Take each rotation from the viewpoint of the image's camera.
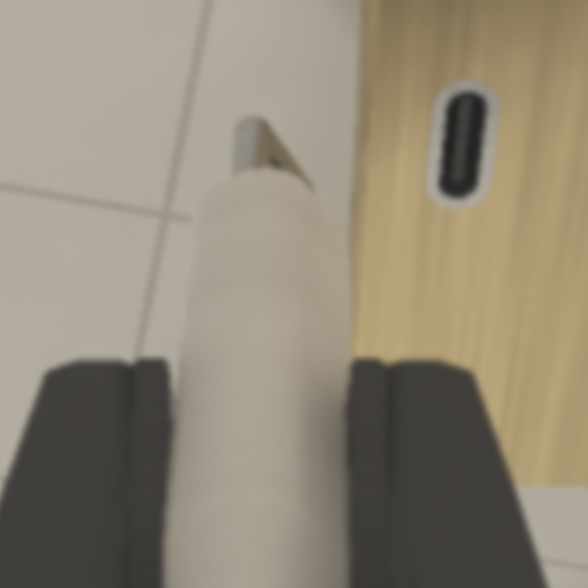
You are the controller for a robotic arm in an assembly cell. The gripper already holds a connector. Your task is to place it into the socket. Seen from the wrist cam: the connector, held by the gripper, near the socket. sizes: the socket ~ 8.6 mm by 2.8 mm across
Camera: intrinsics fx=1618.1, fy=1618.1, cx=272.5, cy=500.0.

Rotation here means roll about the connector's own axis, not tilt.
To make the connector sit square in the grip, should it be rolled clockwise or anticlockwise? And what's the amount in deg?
Clockwise, 30.4 degrees

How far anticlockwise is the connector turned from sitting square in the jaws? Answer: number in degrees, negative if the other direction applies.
+30.4
